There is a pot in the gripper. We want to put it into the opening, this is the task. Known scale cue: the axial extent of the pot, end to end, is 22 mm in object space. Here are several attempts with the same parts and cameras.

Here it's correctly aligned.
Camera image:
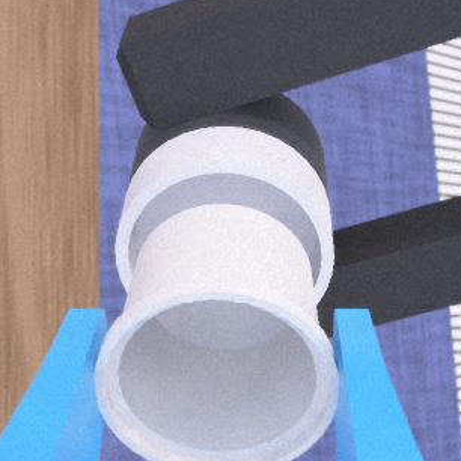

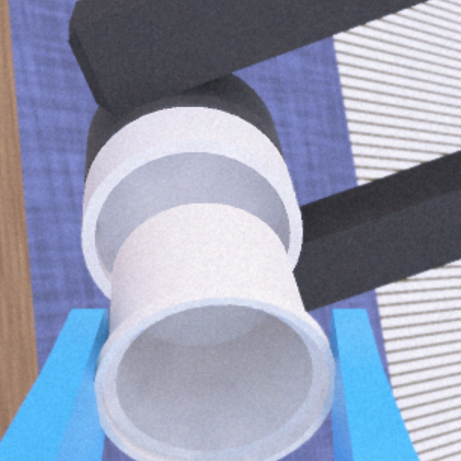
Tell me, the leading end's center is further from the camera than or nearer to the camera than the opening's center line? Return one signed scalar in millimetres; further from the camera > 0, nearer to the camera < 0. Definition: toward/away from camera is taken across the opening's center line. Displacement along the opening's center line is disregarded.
2.2

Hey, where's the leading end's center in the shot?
(201, 279)

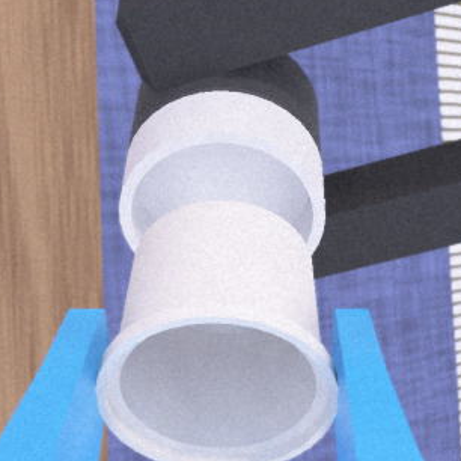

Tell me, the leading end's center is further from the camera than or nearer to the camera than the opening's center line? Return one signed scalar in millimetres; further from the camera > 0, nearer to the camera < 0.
-3.9

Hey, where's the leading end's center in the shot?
(223, 271)

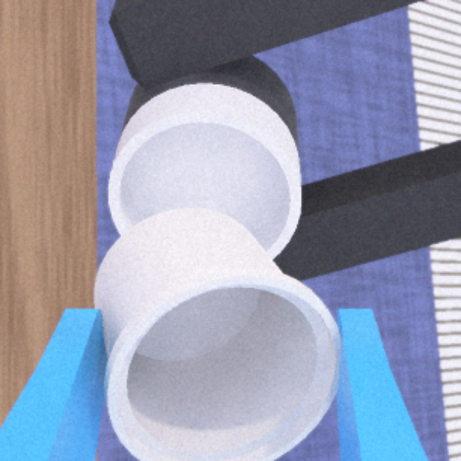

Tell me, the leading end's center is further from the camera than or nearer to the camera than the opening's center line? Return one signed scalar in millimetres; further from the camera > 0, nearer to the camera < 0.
-1.4

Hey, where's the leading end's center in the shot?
(182, 289)

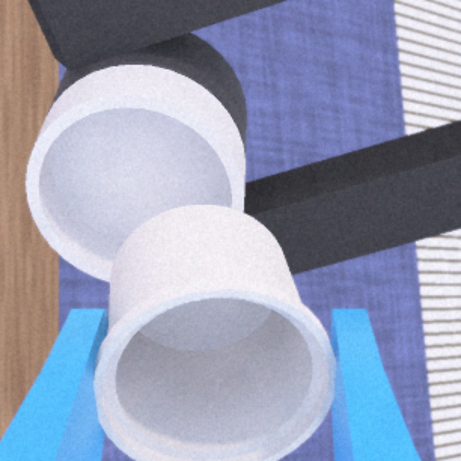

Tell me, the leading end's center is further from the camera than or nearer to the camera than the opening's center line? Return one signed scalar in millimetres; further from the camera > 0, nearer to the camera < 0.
4.4

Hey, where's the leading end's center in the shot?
(199, 282)

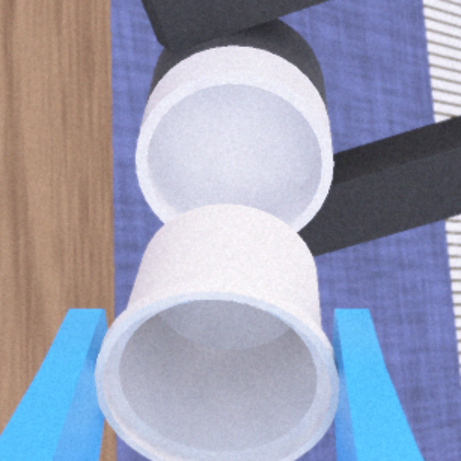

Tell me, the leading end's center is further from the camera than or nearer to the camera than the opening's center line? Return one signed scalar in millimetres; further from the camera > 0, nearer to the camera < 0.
3.2

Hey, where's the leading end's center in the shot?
(228, 281)
